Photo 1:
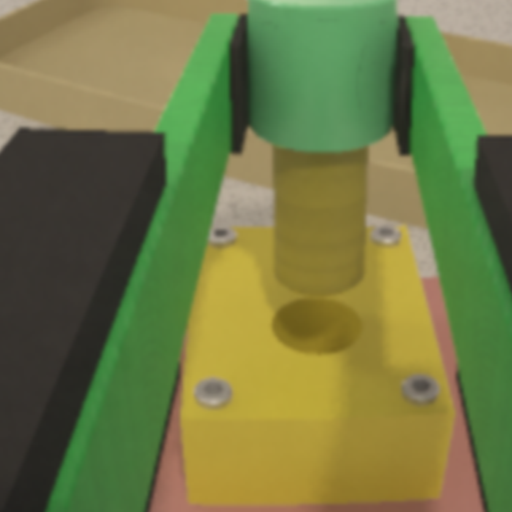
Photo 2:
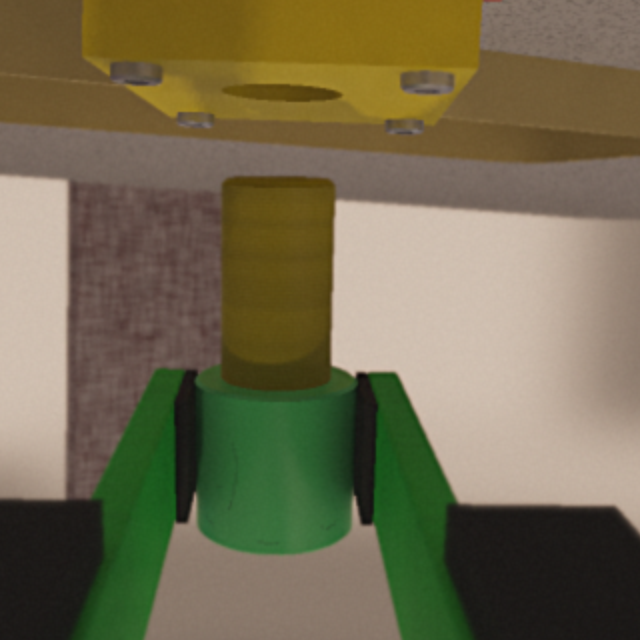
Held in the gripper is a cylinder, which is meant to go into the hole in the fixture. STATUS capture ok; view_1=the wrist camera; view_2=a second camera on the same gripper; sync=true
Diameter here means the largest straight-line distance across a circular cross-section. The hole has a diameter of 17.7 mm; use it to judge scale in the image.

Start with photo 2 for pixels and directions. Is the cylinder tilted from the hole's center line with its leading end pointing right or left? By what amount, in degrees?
left, 1.5 degrees

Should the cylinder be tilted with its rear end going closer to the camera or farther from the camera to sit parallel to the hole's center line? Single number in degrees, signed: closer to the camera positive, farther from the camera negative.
6.3

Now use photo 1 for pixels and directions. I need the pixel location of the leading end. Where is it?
(319, 275)

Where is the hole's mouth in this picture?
(317, 325)

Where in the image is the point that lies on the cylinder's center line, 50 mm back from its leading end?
(322, 15)

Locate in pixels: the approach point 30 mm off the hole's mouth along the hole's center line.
(322, 195)

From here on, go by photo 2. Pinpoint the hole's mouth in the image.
(282, 93)

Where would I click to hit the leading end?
(278, 178)

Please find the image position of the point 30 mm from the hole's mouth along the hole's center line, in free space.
(274, 300)

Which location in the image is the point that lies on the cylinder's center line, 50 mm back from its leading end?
(274, 497)

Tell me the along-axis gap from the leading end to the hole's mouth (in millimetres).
12 mm

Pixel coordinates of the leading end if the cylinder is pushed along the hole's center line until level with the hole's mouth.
(281, 93)

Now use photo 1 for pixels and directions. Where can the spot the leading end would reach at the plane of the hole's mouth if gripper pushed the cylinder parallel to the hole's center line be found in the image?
(317, 324)
